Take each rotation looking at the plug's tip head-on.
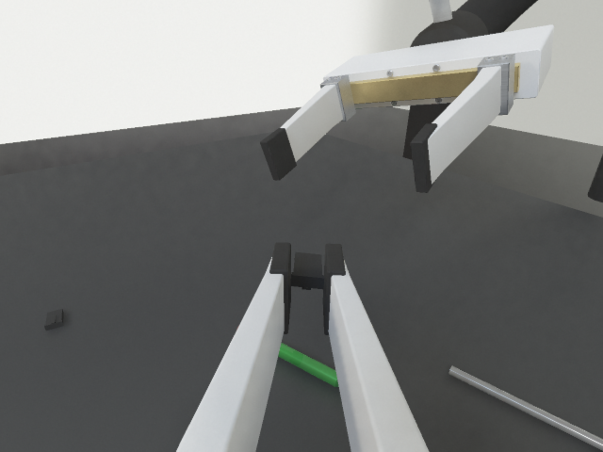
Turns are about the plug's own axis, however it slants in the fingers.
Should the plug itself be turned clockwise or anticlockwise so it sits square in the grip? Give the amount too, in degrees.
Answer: 5 deg clockwise
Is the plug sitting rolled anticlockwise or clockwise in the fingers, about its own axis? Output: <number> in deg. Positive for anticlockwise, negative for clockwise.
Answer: 5
